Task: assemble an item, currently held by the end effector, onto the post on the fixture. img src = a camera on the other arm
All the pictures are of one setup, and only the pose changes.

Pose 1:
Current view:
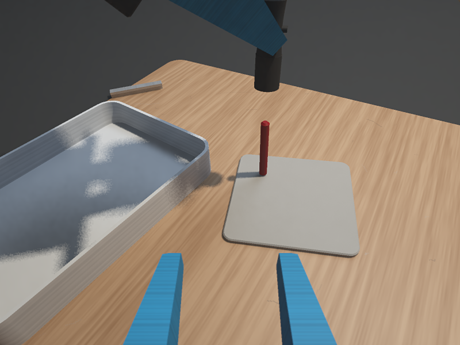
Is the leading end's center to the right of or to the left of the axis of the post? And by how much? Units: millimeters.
left, 0.1 mm
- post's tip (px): (265, 121)

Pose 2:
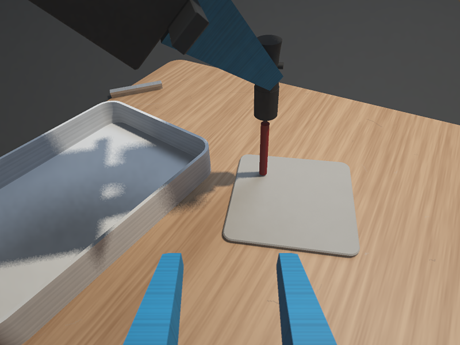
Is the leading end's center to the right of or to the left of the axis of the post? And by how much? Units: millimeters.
0.0 mm
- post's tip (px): (265, 121)

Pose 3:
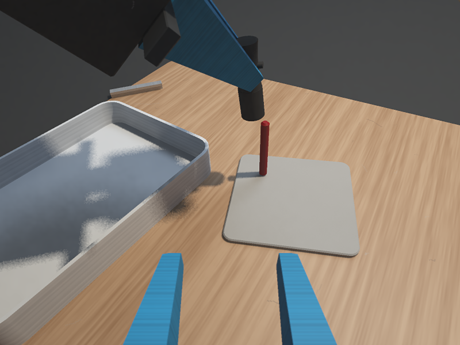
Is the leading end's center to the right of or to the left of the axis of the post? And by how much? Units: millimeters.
left, 8.1 mm
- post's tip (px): (265, 121)

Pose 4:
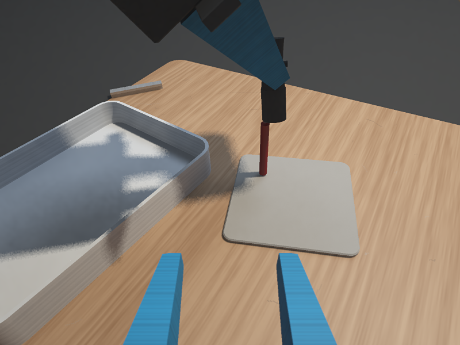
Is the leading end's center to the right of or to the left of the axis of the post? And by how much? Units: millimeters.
right, 5.7 mm
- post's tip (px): (265, 121)

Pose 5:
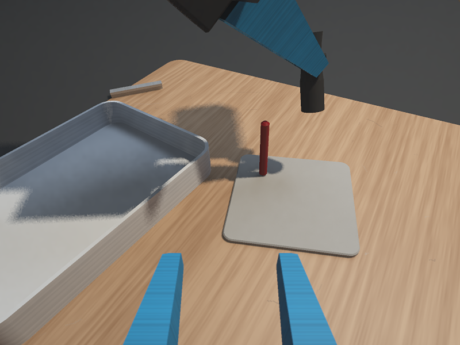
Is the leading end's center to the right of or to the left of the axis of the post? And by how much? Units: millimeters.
right, 30.3 mm
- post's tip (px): (265, 121)

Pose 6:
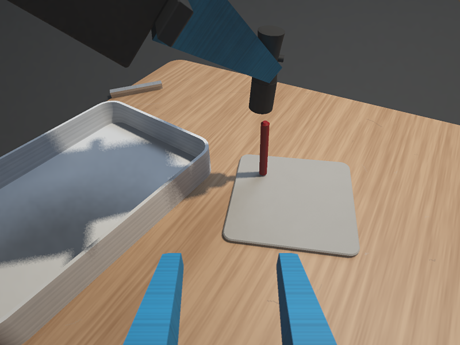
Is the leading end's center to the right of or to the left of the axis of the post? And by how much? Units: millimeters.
left, 3.3 mm
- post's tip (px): (265, 121)

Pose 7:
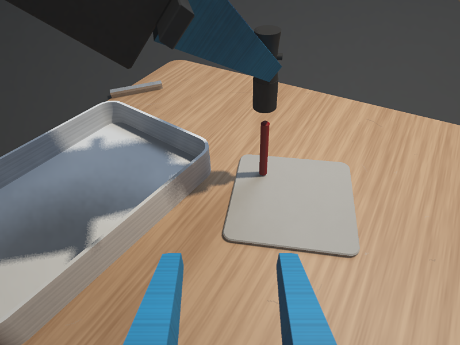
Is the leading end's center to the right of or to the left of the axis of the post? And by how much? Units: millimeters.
left, 0.8 mm
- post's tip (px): (265, 121)

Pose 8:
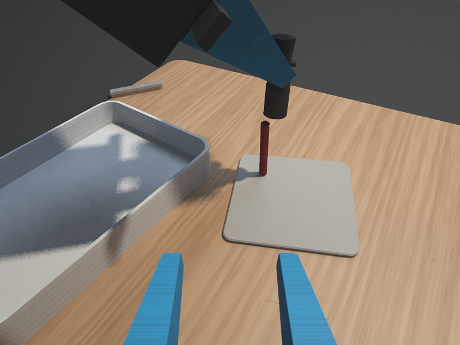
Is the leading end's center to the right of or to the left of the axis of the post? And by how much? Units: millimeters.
right, 6.1 mm
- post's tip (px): (265, 121)
